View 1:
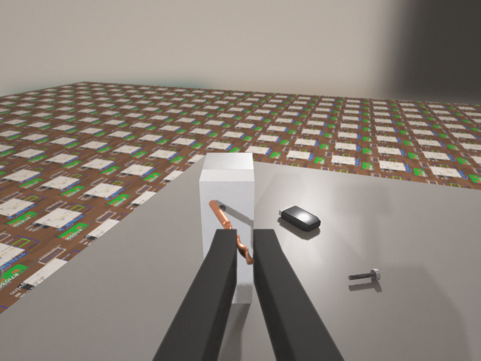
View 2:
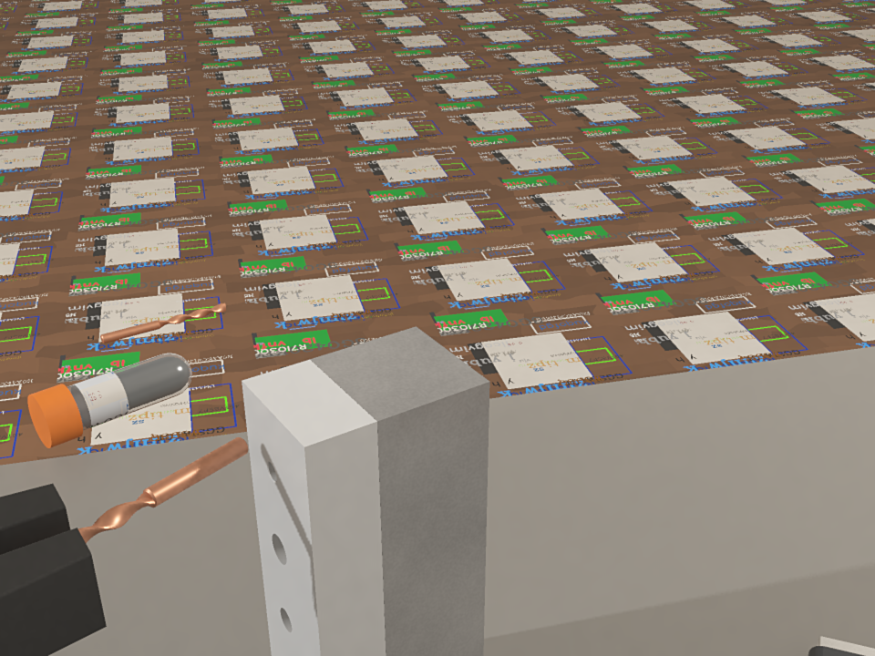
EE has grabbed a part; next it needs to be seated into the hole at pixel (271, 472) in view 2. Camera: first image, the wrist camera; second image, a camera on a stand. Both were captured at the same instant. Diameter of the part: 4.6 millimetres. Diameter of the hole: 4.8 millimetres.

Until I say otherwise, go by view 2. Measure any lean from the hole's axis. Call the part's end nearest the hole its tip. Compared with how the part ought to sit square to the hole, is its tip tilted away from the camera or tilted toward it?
Away from the camera
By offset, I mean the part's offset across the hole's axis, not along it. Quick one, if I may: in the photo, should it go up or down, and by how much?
Down, 8.4 mm
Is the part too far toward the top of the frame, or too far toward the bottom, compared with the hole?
Too far toward the top
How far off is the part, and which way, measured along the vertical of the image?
8.4 mm toward the top
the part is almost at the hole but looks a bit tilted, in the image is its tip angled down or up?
its tip is angled up.
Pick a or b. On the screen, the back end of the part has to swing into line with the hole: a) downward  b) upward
b
